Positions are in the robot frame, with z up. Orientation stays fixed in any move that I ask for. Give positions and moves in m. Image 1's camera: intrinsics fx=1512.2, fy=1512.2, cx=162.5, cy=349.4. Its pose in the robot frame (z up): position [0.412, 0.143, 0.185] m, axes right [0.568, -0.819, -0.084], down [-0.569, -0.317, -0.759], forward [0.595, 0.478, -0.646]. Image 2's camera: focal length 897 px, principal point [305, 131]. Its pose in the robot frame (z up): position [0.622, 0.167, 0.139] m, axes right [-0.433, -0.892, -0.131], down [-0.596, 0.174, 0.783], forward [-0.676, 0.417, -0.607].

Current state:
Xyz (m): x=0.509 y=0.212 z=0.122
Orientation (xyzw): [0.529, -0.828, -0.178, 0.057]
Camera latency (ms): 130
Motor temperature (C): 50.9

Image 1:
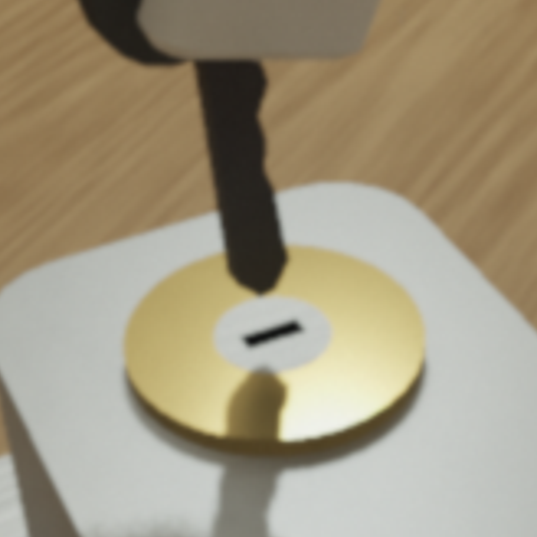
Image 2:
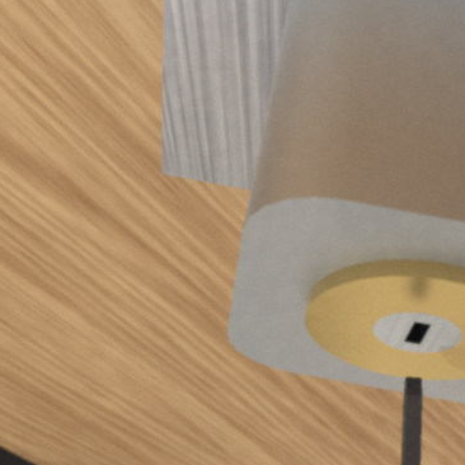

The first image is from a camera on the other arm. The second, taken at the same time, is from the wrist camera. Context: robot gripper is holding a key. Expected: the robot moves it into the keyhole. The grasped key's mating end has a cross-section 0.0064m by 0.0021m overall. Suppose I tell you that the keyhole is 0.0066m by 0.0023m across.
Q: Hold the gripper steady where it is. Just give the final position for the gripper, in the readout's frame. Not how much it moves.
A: x=0.509 y=0.212 z=0.122

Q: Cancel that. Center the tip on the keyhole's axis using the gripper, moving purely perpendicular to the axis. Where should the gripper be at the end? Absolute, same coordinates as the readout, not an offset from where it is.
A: x=0.510 y=0.212 z=0.122
